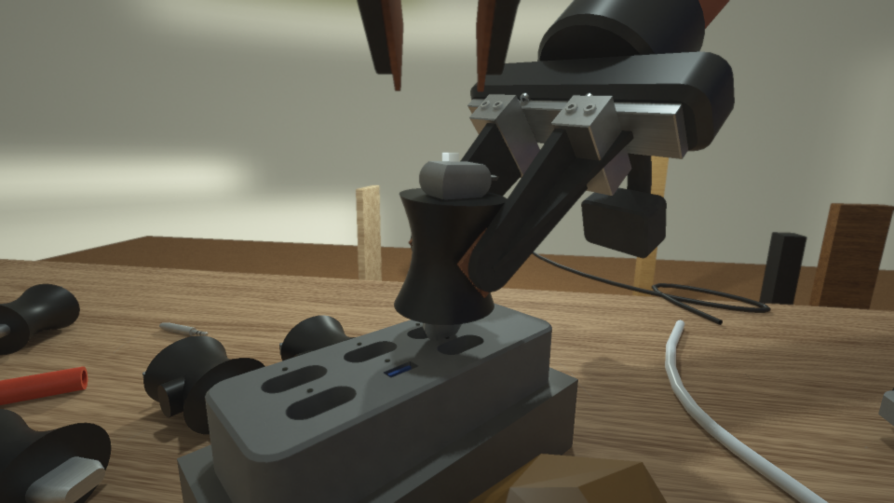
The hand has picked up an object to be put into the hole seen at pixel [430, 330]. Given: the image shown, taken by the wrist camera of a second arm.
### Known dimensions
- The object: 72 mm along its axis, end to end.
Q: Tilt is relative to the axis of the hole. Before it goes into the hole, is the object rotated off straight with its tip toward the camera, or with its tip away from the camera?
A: It's rotated with its tip away from the camera.
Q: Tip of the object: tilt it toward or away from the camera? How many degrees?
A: Toward, 4°
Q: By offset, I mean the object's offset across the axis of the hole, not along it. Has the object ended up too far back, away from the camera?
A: No
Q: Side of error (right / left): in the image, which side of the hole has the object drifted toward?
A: Right
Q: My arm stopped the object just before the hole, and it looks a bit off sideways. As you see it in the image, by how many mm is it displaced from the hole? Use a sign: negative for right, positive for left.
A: -5 mm
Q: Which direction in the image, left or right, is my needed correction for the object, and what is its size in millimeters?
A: Left, 5 mm
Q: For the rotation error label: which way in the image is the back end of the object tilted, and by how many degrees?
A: Right, 4°
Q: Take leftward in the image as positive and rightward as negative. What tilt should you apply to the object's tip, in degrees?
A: -4°
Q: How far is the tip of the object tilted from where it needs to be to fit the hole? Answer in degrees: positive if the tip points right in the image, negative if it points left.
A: -4°
